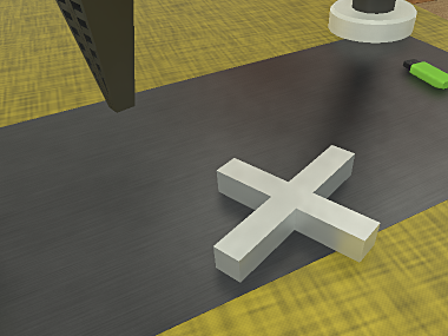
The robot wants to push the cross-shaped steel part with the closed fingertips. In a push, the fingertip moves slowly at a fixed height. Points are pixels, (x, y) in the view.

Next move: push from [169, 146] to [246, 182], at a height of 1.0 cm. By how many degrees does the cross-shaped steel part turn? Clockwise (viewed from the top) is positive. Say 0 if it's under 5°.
0
